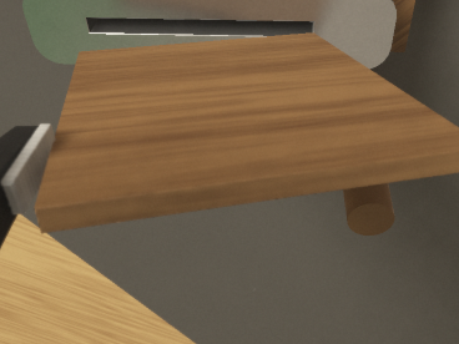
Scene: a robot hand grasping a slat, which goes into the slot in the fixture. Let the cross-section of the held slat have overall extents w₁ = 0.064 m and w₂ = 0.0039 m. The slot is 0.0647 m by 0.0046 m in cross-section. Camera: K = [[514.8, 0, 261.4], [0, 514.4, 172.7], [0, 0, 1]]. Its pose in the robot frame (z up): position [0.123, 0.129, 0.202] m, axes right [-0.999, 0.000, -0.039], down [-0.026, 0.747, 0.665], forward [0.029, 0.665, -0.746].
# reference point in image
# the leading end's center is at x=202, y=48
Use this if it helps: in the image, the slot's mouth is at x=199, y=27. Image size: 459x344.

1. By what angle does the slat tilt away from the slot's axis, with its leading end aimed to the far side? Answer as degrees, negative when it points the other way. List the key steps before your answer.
Leading end at x=202, y=48
50 mm back along its center line: x=238, y=111
If it were straight, that would be at x=171, y=168
The difference has a component of 62.2 px to the near side
At about 3.97 px/mm, that's 62.2 / 3.97 = 15.7 mm
Its rear end leans asin(15.7 / 50) = 18° that way, so its leading end points to the far side
Answer: 18
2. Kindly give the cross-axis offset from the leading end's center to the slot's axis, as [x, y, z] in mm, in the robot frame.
[1.7, -1.7, 0.0]
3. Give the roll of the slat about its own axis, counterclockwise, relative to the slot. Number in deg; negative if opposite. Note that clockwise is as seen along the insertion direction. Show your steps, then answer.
Across its leading end, its midline runs from x=80, y=58 to x=313, y=39
Matched to the slot, that would run from x=80, y=58 to x=313, y=39
So it's rolled about 0°
Answer: 0
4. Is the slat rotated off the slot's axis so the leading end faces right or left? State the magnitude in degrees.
Left, 11°
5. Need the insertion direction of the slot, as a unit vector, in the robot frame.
[0.00, 0.00, -1.00]
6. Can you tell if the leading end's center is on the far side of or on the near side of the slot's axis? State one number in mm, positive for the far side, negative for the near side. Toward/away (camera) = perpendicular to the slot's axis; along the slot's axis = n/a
1.1
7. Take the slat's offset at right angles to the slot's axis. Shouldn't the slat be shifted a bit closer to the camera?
Yes
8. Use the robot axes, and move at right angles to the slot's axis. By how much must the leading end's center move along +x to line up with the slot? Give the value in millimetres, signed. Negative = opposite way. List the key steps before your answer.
Move right ≈ -2.1 mm, along [-0.95, 0.31, 0.00]
Move to the far side ≈ -1.1 mm, along [0.31, 0.95, 0.00]
x: -2.1 × -0.95 + -1.1 × 0.31 = 1.7 mm
Answer: 1.7
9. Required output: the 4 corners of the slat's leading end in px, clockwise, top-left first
x=79, y=51, x=313, y=32, x=313, y=46, x=81, y=66
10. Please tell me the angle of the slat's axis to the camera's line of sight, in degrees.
15°
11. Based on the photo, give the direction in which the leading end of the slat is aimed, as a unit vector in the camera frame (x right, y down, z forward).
[-0.24, -0.45, 0.86]
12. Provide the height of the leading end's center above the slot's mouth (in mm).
9.3 mm
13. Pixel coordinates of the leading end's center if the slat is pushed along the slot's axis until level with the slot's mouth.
x=206, y=33
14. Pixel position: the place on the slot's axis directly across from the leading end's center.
x=195, y=42
